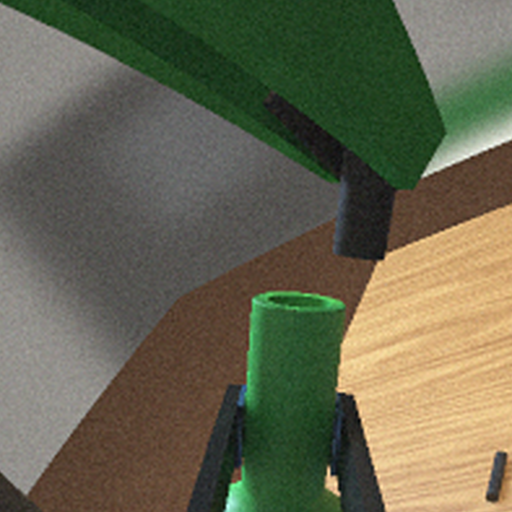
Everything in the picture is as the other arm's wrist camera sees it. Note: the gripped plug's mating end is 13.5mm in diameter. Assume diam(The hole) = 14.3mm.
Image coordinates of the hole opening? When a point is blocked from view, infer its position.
(299, 300)

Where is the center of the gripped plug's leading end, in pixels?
(358, 255)

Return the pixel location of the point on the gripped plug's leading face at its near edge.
(359, 259)

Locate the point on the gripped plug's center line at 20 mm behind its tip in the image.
(369, 173)

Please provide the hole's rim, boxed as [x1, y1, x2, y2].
[267, 294, 331, 308]

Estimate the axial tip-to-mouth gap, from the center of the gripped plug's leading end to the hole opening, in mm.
10 mm

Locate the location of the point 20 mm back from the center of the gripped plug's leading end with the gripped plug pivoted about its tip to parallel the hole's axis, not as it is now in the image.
(367, 173)

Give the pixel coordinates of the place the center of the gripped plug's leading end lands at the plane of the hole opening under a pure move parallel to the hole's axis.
(354, 296)

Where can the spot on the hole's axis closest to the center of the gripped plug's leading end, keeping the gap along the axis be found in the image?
(303, 256)

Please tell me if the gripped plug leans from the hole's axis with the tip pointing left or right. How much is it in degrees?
left, 1°

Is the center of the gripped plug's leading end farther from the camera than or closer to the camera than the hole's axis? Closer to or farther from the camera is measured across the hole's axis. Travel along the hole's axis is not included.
farther
